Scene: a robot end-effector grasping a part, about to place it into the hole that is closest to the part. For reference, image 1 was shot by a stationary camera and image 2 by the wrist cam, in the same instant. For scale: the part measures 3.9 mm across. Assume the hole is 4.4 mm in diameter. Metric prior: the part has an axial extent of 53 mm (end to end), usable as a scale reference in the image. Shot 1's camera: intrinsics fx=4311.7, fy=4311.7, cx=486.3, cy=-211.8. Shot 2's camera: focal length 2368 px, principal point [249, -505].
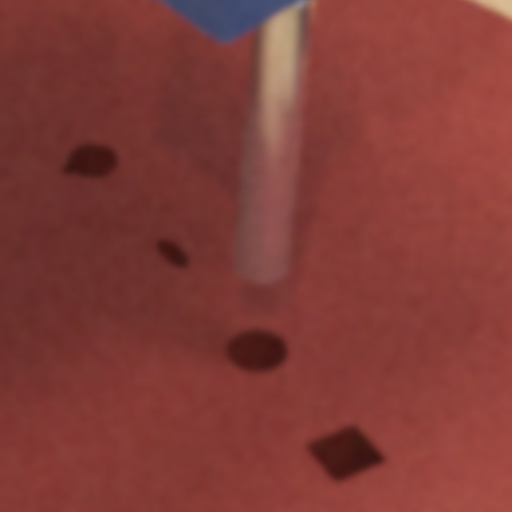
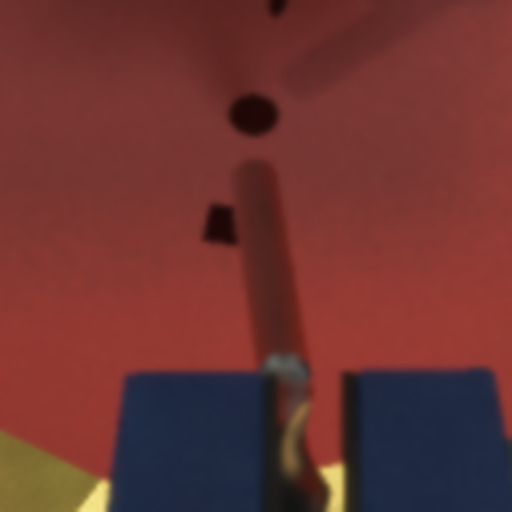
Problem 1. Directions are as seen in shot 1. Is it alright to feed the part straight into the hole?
Not yet. Tilt the part's rear end 3° left and 6° to the near side, pivoting on its leading end. Then push it straight in.
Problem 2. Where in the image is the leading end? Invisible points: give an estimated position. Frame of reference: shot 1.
[260, 270]
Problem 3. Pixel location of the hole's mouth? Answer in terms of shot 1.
[257, 351]
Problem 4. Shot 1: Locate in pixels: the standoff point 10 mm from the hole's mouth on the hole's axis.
[260, 247]
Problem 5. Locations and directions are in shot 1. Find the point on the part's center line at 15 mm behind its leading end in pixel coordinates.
[276, 95]
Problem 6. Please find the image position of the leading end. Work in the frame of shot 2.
[253, 176]
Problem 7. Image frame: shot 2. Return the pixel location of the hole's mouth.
[253, 115]
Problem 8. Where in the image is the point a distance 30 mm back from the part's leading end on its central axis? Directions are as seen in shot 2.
[294, 439]
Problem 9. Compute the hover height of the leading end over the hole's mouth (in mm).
7.8 mm
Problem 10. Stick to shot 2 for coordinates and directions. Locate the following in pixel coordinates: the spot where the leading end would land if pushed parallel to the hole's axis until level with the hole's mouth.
[253, 115]
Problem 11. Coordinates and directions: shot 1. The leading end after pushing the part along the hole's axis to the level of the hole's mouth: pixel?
[257, 351]
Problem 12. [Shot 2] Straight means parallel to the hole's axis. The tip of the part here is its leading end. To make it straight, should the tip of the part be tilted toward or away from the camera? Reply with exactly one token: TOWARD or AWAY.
TOWARD
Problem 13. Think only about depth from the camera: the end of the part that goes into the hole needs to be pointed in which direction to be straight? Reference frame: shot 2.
Toward the camera
